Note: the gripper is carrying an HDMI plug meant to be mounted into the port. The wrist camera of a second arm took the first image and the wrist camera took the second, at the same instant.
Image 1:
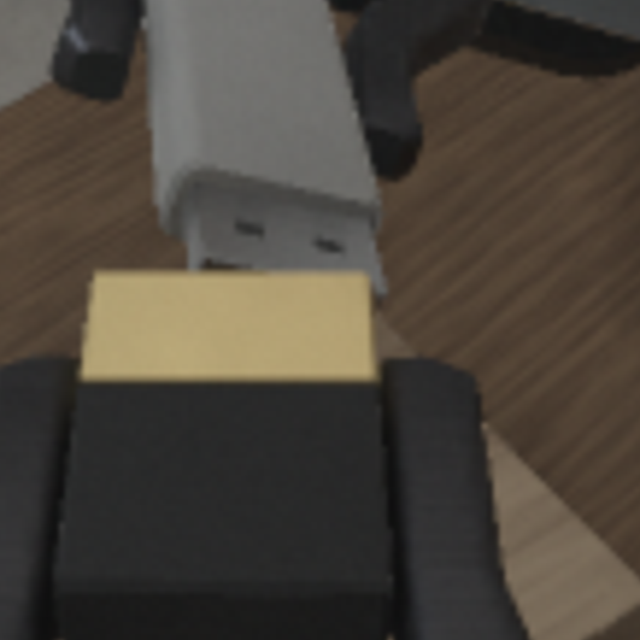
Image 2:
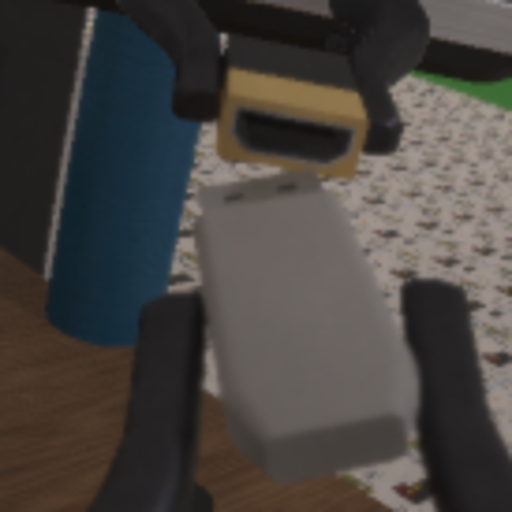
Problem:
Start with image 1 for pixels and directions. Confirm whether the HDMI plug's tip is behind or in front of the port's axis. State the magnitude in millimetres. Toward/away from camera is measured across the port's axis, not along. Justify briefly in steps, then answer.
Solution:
Image 1: tip at [285, 298], port at [232, 323]
Image 2: tip at [258, 193], port at [291, 138]
Let g be the gap along the axis, d the offset away from image 1's camera, and s the offset to the right in image 1
s ≈ 3.6 mm
In image 1 it looks 1.9 mm out along the axis: 0.66 g - 0.75 d + 0.02 s = 1.9
In image 2 it looks 6.0 mm out along the axis: 0.39 g + 0.87 d - 0.31 s = 6.0
Solving: g = 8.0 mm, d = 4.6 mm
Final answer: Behind, 4.6 mm
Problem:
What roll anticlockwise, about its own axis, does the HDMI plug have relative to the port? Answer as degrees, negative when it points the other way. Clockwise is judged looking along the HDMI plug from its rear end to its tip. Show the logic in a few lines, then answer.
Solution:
Across its tip, its midline runs from [192, 279] to [375, 316]
Matched to the port, that would run from [187, 304] to [382, 291]
So it's rolled about 20° anticlockwise
Final answer: 20
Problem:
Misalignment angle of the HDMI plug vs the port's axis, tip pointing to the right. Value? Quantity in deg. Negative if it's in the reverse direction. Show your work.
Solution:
Tip at [285, 298]
30 mm back along its center line: [246, 73]
If it were straight, that would be at [284, 73]
The difference has a component of 37.5 px to the left
At about 11.62 px/mm, that's 37.5 / 11.62 = 3.2 mm
Its rear end leans asin(3.2 / 30) = 6° that way, so its tip points to the right
Final answer: 6
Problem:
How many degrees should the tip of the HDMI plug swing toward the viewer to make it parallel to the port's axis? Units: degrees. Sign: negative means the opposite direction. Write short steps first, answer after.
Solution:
Tip at [285, 298]
30 mm back along its center line: [246, 73]
If it were straight, that would be at [284, 73]
The difference has a component of 0.7 px toward the viewer
At about 9.81 px/mm, that's 0.7 / 9.81 = 0.1 mm
Its rear end leans asin(0.1 / 30) = 0° that way
Final answer: 0
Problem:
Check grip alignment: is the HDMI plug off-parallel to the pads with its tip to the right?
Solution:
Yes
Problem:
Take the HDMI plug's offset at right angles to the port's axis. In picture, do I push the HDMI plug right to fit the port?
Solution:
No
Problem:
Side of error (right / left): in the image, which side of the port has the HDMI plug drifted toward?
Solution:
Right
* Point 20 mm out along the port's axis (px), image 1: [238, 149]
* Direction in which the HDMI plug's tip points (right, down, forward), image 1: [0.12, 0.51, -0.85]
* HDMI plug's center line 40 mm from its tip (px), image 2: [320, 396]
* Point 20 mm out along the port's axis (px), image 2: [302, 209]
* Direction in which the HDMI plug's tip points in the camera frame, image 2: [-0.18, -0.36, 0.91]
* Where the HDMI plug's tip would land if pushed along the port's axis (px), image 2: [256, 166]
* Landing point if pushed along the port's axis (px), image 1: [286, 374]
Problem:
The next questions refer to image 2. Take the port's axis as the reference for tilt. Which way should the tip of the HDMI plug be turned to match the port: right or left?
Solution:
Right
